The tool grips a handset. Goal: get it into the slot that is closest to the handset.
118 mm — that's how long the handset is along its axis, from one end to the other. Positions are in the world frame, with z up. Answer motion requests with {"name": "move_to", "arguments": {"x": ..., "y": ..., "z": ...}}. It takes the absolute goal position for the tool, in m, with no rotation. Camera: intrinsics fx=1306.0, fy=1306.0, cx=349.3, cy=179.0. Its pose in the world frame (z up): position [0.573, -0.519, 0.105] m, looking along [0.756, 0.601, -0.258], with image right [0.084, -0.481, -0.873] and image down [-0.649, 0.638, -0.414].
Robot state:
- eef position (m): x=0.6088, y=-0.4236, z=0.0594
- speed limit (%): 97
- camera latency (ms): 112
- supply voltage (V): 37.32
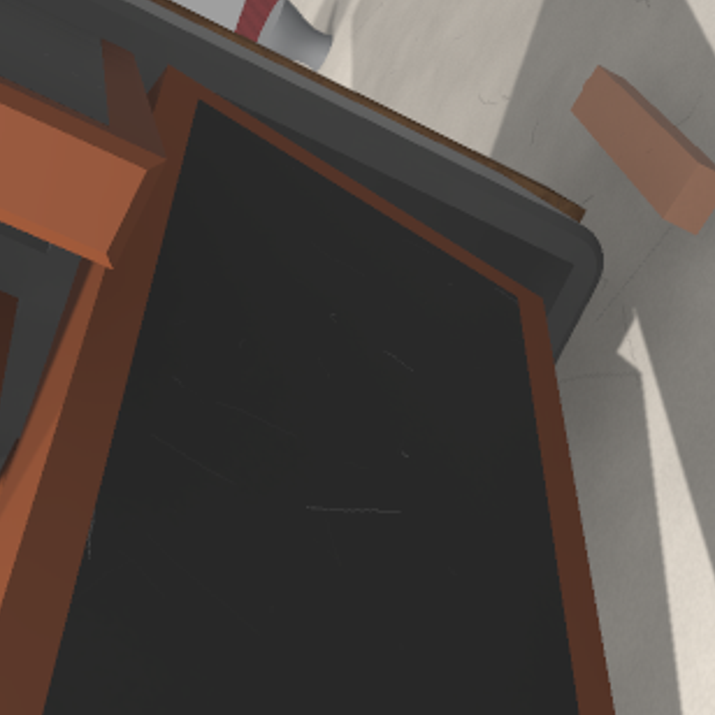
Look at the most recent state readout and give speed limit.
97%

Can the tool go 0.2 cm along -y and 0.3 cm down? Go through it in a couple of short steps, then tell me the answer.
Now at x=0.6088, y=-0.4236, z=0.0594
Move by x=0.0000, y=-0.0020, z=-0.0030
x: 0.6088 + 0.0000 = 0.6088
y: -0.4236 - 0.0020 = -0.4256
z: 0.0594 - 0.0030 = 0.0564
Answer: {"name": "move_to", "arguments": {"x": 0.6088, "y": -0.4256, "z": 0.0564}}
